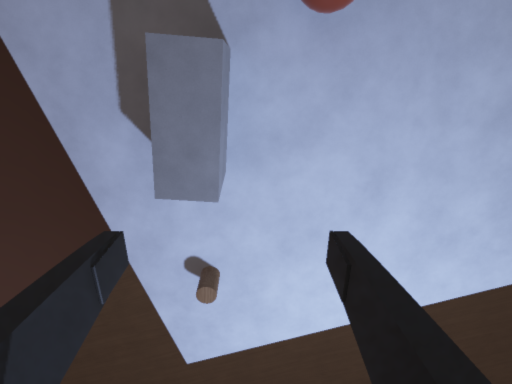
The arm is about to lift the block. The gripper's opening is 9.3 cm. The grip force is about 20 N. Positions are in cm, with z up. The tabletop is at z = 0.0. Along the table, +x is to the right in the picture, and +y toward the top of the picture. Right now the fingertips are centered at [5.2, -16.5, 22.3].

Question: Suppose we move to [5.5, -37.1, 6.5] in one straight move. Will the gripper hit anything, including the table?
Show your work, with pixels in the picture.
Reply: Path of the gripper's tip: [227, 247] to [245, 321]
Height above the table: 22.3 cm to 6.5 cm
Nothing is in the way.
Answer: No.

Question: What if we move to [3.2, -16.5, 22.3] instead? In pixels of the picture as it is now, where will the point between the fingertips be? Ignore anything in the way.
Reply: [184, 247]

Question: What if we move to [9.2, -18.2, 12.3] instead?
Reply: [287, 197]
